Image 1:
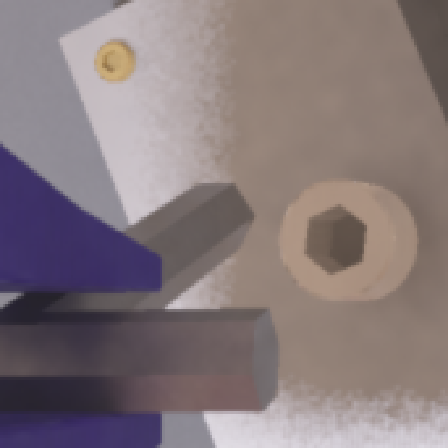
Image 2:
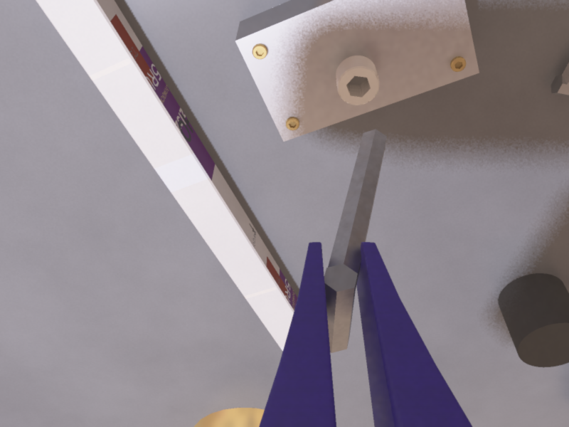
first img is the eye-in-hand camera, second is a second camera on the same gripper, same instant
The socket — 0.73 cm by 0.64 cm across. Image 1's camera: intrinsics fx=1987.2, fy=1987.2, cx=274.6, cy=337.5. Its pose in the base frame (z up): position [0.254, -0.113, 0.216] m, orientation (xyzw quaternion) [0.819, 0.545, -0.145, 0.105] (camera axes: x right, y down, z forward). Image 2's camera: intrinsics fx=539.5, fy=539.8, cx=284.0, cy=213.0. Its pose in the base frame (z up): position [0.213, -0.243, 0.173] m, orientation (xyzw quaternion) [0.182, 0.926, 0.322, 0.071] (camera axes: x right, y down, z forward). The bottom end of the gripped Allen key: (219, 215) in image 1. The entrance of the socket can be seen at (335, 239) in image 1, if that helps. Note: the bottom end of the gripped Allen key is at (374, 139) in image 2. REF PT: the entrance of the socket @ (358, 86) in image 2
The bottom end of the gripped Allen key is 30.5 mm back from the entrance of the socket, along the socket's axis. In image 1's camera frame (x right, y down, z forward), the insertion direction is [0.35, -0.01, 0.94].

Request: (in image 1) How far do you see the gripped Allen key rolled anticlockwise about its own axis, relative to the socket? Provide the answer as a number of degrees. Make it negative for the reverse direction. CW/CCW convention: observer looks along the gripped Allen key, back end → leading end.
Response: -22.5
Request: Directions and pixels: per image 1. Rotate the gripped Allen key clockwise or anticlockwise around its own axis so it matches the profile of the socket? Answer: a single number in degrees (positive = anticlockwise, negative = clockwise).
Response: 22.5
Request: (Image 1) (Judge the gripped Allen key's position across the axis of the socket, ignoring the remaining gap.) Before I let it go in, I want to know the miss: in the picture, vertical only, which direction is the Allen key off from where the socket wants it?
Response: Up
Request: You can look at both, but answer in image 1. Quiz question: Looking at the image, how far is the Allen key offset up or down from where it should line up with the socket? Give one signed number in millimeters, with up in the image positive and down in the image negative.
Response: +1.1 mm
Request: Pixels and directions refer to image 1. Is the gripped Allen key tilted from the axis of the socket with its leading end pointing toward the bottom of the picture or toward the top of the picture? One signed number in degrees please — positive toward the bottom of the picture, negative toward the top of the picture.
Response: -13.0
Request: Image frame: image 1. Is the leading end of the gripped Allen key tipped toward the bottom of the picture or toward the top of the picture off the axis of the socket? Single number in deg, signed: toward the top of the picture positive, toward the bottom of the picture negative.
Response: 13.0
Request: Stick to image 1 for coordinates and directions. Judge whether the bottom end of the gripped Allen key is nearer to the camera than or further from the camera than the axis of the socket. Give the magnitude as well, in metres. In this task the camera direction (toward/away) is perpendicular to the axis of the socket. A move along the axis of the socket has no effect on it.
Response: 0.0004 m further
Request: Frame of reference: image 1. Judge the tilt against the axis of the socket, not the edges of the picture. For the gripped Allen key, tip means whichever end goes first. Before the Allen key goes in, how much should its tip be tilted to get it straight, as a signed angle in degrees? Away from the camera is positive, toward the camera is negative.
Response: -7.3°
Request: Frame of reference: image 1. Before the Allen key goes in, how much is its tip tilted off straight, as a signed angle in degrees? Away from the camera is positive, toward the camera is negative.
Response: +7.3°
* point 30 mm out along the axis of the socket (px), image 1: (224, 229)
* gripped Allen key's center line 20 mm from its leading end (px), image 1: (148, 265)
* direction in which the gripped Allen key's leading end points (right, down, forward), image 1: [0.25, -0.25, 0.94]
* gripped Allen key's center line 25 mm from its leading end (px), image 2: (358, 205)
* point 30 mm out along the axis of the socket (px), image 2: (369, 139)
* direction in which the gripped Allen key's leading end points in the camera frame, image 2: [0.25, -0.67, 0.69]
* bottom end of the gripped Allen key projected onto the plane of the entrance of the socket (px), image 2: (362, 86)
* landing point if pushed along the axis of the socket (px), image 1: (333, 228)
